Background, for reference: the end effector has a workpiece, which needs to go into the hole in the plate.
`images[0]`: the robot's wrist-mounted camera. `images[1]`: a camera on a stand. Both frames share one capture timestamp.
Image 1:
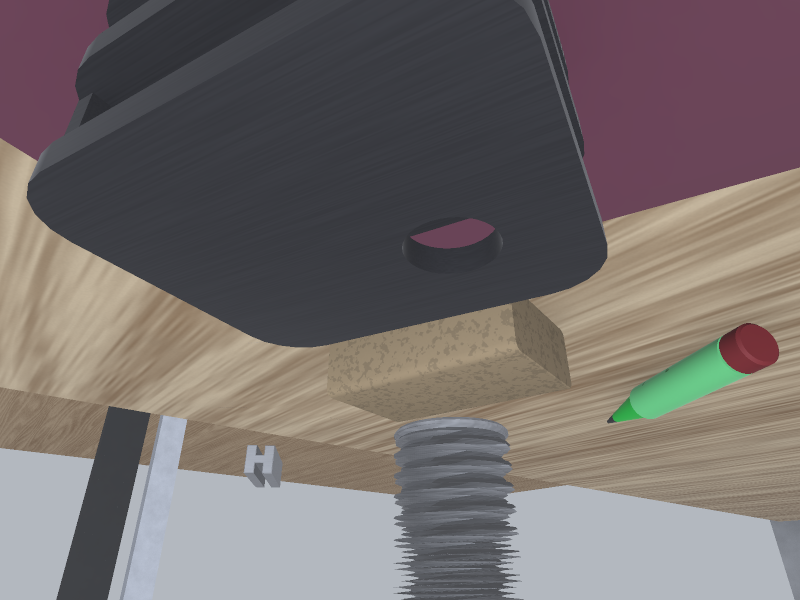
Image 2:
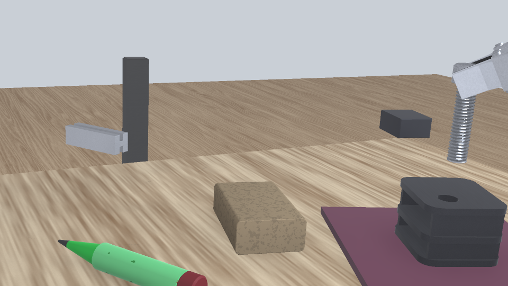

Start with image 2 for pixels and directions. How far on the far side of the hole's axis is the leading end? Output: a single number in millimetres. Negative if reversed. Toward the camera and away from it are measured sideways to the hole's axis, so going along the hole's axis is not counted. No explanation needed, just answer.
1.3

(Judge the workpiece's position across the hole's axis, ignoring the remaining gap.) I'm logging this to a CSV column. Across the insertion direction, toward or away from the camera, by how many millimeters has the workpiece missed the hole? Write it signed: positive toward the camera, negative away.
-1.3

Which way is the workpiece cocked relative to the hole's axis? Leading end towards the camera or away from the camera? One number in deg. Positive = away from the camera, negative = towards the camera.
0

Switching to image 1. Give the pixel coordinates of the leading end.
(450, 431)

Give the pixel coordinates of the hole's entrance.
(452, 247)

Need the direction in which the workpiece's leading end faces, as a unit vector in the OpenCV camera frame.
[0.00, -0.88, 0.47]

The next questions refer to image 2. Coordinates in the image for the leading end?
(456, 160)

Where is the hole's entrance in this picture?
(447, 198)

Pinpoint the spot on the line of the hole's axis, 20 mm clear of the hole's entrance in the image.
(452, 167)

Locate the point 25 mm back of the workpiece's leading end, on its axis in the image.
(462, 120)

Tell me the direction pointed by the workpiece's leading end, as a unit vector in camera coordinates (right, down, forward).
[-0.06, 0.96, 0.26]

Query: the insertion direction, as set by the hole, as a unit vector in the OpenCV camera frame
[-0.06, 0.96, 0.26]

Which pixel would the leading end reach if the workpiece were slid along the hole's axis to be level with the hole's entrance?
(451, 198)

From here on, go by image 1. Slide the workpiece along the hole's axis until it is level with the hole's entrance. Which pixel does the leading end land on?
(441, 239)
